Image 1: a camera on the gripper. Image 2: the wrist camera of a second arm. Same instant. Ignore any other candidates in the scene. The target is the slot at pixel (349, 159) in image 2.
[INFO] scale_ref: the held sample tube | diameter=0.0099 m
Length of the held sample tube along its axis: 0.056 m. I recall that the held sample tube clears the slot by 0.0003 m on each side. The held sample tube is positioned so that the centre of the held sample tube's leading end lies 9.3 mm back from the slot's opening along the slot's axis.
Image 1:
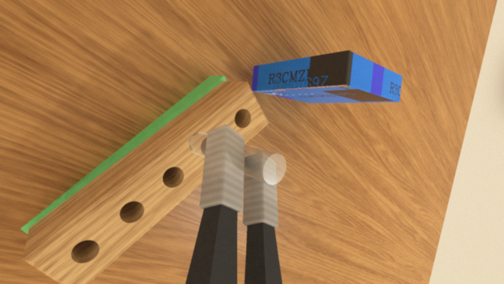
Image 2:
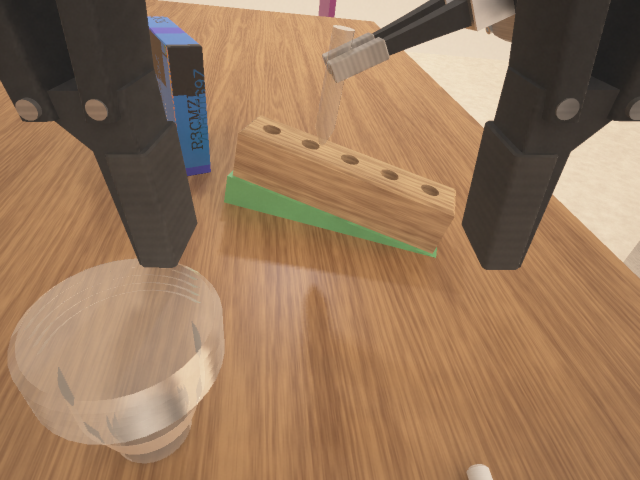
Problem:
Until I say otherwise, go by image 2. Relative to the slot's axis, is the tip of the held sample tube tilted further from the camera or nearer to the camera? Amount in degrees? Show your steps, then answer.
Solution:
If it were straight, the held sample tube would be seen about 63° from end-on
It's seen about 67° from end-on
Its rear end leans 67 - 63 = 4° further from the camera, so its tip points nearer to the camera
Answer: nearer, 4 deg

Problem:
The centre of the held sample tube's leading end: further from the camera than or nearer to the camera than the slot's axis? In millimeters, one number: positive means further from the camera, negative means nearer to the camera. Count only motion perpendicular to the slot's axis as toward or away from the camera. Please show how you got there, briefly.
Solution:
Image 2: tip at (321, 144), slot at (349, 159)
Image 1: tip at (190, 140), slot at (173, 177)
Let g be the gap along the axis, d the offset away from image 2's camera, and s the offset to the right in image 2
s ≈ -17.1 mm
In image 2 it looks 2.7 mm out along the axis: 0.89 g + 0.46 d + 0.02 s = 2.7
In image 1 it looks -6.2 mm out along the axis: 0.44 g + 0.9 d = -6.2
Solving: g = 9.3 mm, d = -11.5 mm
Answer: -11.5

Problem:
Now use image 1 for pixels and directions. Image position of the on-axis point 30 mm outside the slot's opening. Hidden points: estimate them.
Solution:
(198, 199)

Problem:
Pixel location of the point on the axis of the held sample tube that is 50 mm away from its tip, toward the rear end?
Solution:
(262, 164)

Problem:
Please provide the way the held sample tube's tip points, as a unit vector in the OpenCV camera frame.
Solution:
[-0.63, -0.17, 0.76]

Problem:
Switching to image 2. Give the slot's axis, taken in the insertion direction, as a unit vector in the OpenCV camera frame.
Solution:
[-0.25, 0.73, 0.63]

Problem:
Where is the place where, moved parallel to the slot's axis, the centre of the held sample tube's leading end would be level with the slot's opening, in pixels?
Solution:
(317, 159)

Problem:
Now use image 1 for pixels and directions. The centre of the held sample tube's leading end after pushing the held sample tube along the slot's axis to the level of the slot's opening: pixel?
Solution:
(183, 136)

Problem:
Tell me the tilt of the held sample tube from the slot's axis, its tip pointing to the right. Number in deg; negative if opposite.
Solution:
-6
